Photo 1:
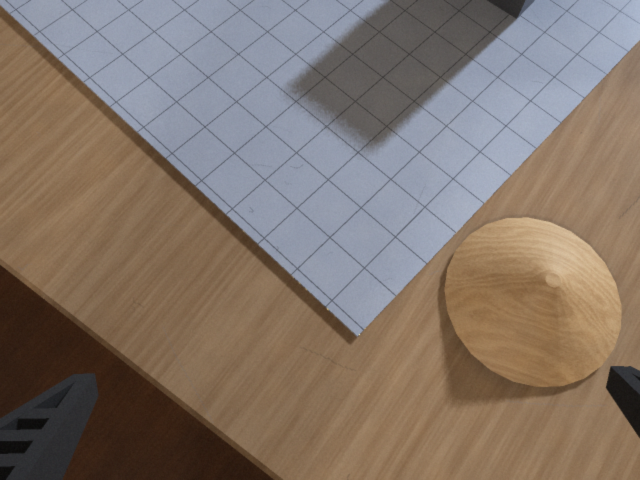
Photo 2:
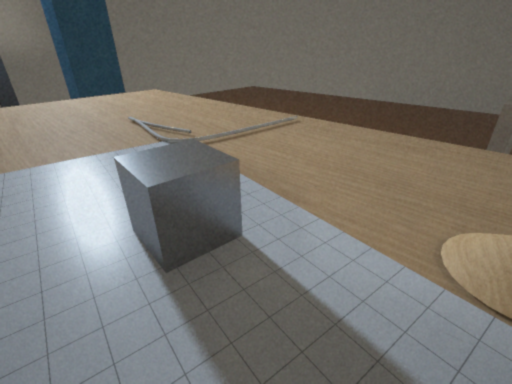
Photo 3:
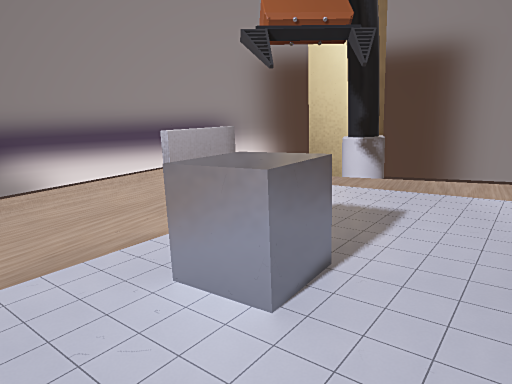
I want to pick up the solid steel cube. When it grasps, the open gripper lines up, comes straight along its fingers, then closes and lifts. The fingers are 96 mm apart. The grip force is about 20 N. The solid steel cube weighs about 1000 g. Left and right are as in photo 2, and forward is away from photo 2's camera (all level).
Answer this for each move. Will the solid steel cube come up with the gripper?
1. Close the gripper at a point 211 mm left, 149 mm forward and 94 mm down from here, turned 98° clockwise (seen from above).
Yes
